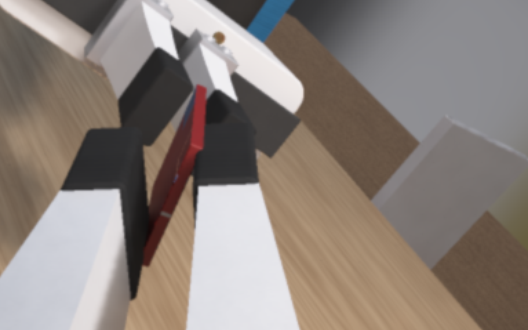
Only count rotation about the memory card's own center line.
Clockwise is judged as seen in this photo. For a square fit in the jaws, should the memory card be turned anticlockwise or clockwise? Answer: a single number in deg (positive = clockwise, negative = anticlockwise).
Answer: -26
